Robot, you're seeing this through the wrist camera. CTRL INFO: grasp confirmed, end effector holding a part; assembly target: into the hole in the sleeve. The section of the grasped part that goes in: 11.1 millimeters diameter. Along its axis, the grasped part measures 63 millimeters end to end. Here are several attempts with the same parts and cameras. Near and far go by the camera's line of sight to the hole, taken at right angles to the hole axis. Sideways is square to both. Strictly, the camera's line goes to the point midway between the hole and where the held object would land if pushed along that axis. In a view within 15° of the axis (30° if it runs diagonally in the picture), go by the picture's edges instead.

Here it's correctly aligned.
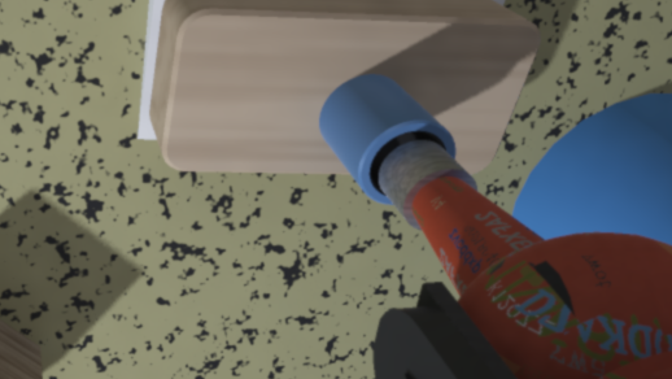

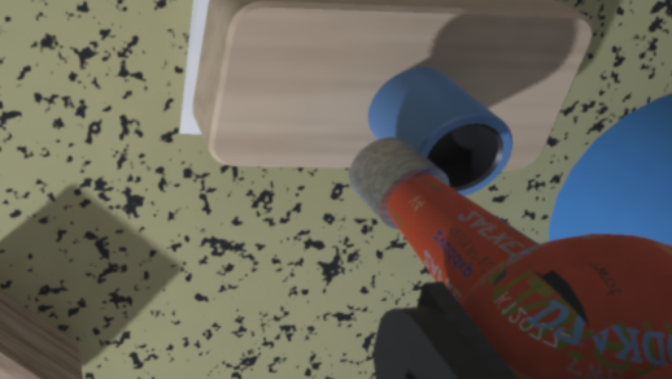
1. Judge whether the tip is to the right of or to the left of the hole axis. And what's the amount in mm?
10 mm left

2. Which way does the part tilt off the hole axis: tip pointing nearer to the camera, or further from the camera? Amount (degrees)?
7° nearer
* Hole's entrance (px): x=464, y=158

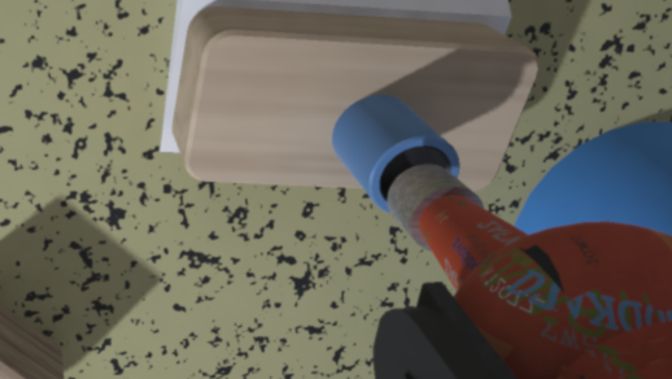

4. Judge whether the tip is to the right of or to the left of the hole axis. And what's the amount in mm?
1 mm left

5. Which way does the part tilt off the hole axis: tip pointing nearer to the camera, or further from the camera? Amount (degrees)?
5° further
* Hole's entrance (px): x=415, y=177

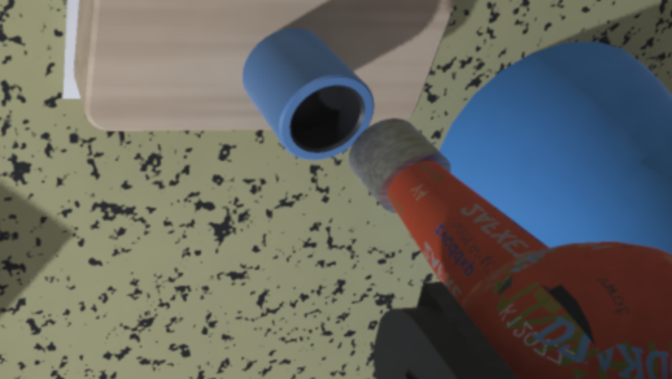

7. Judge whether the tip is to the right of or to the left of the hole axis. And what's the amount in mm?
3 mm right

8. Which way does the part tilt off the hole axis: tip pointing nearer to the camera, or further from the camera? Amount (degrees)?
7° nearer
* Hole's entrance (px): x=327, y=119

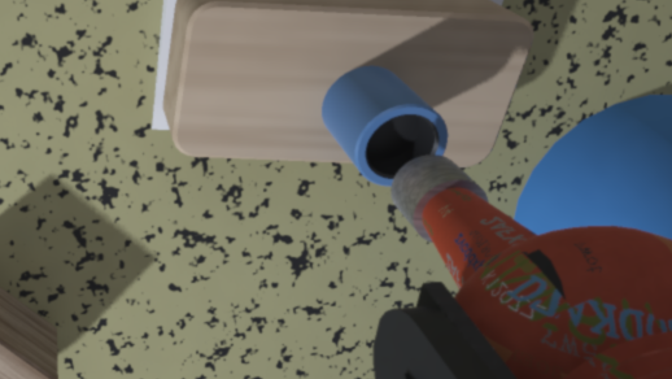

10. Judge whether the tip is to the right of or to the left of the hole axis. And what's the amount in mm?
1 mm left

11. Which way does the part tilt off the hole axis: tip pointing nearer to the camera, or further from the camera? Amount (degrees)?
3° further
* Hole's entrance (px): x=402, y=147

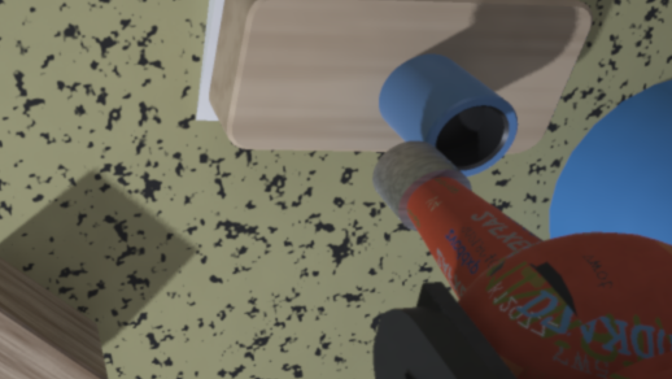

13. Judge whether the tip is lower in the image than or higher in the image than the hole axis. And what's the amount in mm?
11 mm lower

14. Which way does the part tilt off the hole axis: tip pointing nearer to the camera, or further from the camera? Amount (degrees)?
1° nearer
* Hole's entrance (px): x=471, y=138
